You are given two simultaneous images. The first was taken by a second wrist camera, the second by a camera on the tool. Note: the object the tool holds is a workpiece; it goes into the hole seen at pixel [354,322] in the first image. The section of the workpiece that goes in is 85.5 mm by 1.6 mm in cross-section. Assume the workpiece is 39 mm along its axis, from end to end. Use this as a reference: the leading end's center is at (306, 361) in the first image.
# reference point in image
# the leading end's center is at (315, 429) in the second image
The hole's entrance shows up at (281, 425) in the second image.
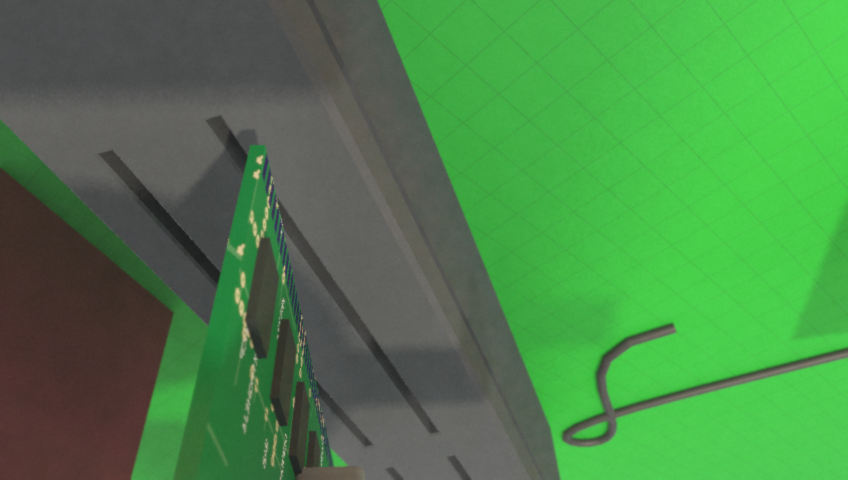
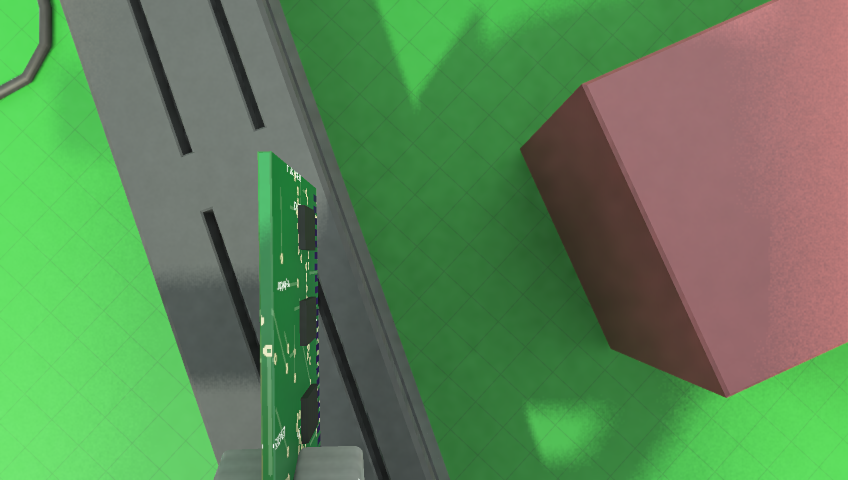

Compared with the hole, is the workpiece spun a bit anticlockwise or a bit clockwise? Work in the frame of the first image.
clockwise

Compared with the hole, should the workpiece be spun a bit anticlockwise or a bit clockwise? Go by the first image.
anticlockwise

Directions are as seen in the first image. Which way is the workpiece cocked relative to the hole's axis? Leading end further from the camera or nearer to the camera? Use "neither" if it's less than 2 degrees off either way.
neither

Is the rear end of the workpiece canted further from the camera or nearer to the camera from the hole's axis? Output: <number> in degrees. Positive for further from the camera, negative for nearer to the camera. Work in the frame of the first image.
0

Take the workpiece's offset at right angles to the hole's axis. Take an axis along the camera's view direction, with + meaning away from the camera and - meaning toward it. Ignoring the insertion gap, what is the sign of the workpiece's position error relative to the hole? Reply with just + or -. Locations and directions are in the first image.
+

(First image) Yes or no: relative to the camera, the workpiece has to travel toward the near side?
Yes

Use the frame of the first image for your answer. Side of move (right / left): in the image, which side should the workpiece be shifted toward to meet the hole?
Right

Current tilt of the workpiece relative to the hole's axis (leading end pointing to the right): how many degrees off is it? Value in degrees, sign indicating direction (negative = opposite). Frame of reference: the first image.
1
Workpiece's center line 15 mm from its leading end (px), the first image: (297, 452)
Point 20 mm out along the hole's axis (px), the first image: (351, 437)
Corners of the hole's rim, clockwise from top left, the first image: (212, 133), (227, 128), (436, 430), (427, 431)
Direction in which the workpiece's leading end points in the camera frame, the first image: [-0.04, -0.73, 0.68]
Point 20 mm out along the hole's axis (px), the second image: (254, 459)
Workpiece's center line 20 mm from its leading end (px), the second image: (296, 467)
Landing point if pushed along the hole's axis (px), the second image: (321, 420)
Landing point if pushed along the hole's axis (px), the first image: (309, 326)

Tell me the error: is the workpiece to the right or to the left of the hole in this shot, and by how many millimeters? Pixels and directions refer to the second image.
To the right, 7.4 millimeters

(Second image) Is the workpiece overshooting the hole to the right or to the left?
right
